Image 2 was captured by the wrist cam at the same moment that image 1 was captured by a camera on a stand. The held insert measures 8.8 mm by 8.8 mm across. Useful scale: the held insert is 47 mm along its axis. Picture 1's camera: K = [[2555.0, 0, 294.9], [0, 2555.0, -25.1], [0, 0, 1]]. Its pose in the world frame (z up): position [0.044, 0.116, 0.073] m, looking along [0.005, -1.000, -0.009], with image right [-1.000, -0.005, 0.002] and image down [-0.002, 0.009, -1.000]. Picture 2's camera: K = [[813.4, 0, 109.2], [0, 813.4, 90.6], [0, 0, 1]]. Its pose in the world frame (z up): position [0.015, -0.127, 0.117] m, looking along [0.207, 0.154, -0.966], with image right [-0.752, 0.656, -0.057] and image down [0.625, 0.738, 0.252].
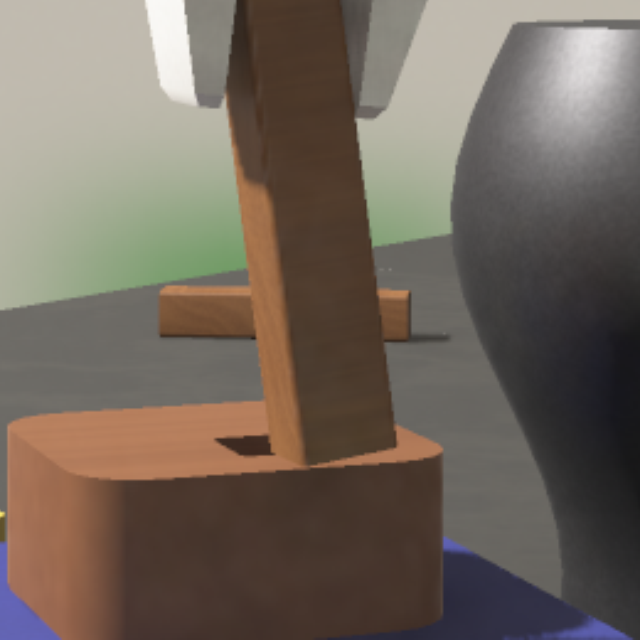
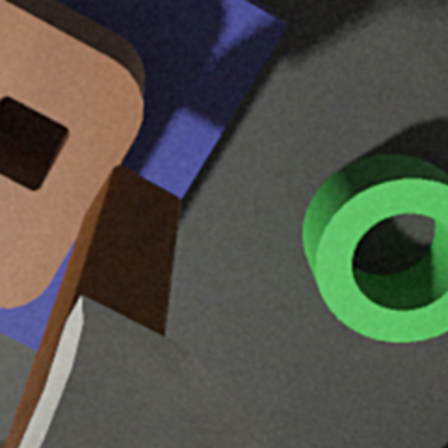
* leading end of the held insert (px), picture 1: [333, 448]
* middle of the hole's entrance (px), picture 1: [274, 444]
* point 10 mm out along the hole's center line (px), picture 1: [274, 333]
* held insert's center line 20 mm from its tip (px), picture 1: [304, 216]
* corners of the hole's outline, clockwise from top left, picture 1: [210, 438], [303, 432], [339, 450], [242, 457]
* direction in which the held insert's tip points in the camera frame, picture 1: [0.13, 0.99, 0.03]
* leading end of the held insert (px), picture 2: [131, 210]
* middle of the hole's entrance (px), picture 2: [20, 144]
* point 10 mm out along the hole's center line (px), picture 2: [5, 174]
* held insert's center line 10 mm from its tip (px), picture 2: [120, 256]
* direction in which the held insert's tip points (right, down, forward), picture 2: [0.14, -0.35, 0.93]
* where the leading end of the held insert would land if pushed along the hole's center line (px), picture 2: [132, 202]
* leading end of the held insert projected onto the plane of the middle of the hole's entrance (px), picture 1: [333, 475]

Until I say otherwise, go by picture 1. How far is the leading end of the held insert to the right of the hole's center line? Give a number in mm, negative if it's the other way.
5

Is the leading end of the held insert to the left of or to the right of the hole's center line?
right

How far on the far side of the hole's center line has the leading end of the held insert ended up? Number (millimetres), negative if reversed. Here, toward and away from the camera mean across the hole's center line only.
-14

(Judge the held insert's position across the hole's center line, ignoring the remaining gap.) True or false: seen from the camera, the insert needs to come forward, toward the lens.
False

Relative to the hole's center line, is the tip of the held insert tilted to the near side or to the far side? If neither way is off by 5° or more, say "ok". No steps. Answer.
ok

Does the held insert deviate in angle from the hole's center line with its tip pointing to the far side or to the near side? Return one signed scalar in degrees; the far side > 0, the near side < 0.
1.2
